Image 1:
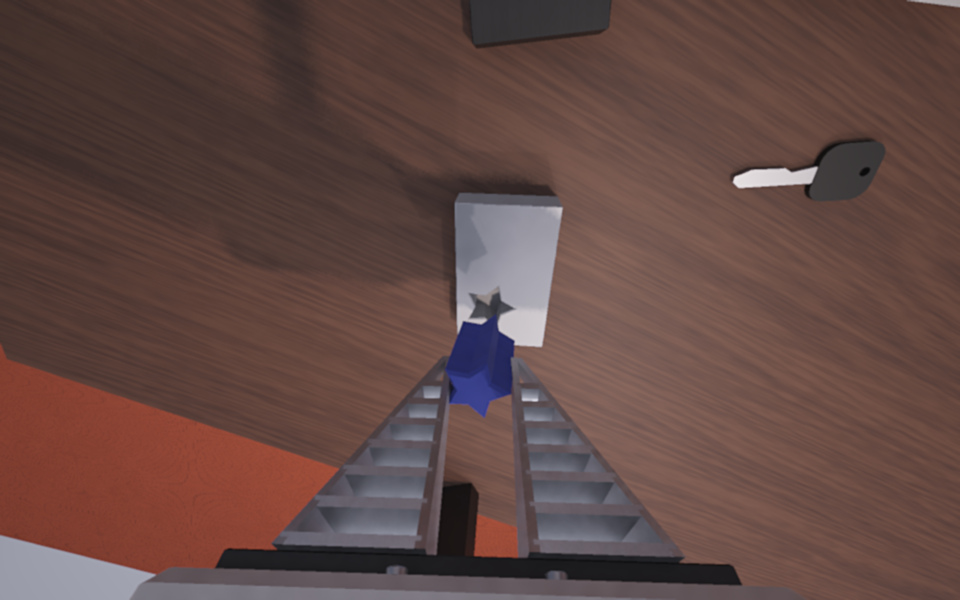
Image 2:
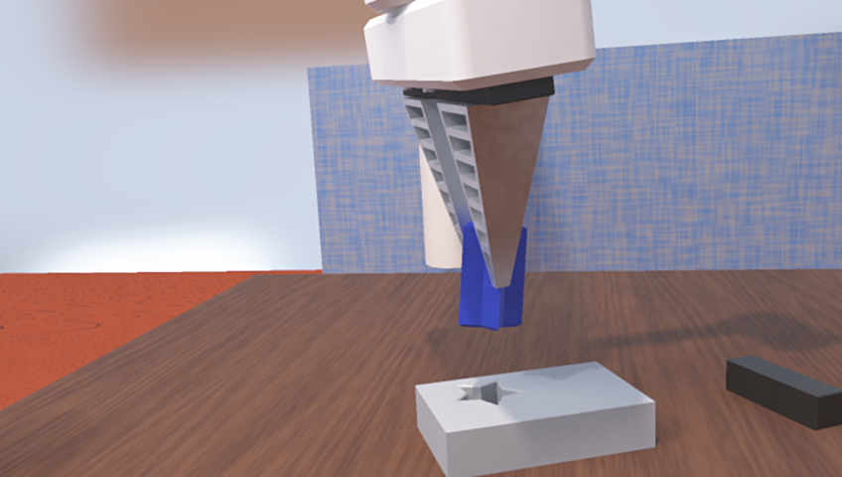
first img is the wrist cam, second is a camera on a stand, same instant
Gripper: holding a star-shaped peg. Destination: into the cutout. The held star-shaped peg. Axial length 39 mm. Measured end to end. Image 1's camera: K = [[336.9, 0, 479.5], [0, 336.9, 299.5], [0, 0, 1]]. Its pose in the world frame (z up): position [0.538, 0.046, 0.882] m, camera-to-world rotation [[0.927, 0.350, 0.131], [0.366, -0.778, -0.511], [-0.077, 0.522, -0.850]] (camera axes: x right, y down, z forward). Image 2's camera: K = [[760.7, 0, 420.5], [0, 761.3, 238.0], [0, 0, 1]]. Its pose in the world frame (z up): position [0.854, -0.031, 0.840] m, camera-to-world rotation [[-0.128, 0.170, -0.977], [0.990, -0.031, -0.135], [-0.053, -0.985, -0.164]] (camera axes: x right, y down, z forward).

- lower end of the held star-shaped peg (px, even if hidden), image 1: [486, 336]
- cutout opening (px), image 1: [489, 307]
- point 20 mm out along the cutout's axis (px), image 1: [487, 329]
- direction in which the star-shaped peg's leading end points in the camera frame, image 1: [0.13, -0.42, 0.90]
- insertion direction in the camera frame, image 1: [0.08, -0.52, 0.85]
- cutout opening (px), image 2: [486, 392]
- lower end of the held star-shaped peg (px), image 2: [486, 325]
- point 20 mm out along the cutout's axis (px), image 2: [484, 343]
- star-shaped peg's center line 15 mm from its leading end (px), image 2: [489, 286]
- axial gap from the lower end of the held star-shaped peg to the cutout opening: 27 mm
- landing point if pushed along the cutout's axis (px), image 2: [489, 391]
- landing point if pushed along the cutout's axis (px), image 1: [489, 305]
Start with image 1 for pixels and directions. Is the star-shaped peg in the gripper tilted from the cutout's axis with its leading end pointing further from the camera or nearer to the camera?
further
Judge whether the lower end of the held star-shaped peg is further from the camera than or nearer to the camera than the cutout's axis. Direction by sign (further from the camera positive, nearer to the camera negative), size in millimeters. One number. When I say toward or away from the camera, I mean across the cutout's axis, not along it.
-1
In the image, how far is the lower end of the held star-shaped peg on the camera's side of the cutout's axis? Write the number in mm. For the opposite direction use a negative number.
1
